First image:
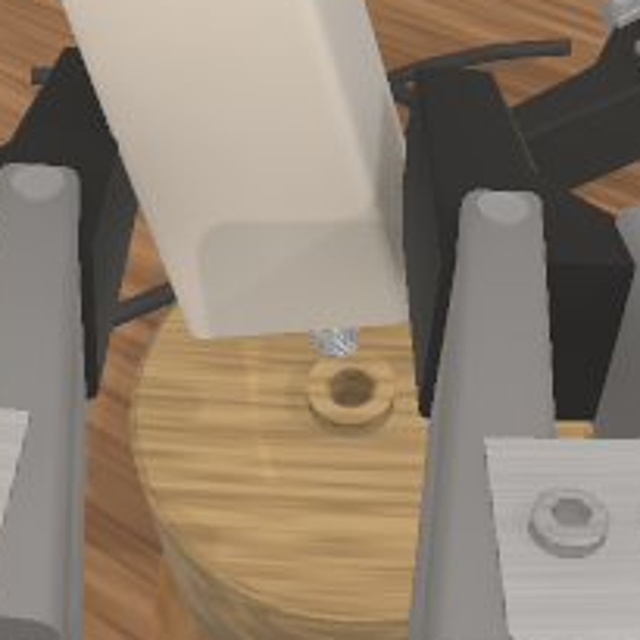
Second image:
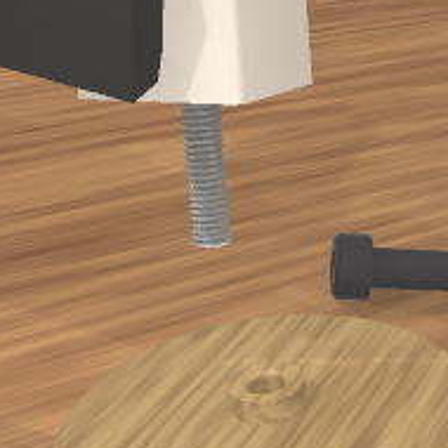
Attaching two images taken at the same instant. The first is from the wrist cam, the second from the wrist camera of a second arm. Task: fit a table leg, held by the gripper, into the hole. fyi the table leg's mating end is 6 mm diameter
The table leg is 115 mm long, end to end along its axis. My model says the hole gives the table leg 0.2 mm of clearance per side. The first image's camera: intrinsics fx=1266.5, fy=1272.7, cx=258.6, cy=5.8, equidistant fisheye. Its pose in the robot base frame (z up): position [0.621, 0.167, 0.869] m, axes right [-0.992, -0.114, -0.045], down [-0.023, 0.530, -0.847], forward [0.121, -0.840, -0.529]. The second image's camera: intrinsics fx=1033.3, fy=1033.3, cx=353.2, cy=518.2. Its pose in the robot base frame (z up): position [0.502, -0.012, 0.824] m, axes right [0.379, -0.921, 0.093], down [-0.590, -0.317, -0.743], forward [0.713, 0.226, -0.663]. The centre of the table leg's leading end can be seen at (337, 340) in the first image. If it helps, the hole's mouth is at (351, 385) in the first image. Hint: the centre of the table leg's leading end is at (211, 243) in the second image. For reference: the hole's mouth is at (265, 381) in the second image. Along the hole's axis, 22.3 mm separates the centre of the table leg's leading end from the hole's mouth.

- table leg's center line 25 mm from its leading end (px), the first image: (296, 221)
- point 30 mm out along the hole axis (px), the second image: (237, 198)
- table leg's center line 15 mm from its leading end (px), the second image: (203, 137)
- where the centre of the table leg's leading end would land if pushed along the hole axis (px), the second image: (234, 373)
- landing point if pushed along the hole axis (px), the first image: (339, 422)

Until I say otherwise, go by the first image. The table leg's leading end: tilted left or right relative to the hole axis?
right

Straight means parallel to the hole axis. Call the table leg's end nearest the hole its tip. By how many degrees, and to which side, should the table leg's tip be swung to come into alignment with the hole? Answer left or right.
9 degrees, left

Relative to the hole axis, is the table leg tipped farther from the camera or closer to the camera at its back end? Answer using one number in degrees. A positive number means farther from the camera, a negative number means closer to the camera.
1

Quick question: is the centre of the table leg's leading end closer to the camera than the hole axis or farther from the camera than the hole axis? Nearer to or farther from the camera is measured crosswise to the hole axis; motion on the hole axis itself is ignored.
closer

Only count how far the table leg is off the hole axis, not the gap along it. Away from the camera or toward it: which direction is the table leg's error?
Toward the camera.

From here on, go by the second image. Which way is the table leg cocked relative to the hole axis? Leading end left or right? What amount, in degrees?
5° left

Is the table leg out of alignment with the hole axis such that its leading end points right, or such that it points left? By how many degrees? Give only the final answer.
5° left
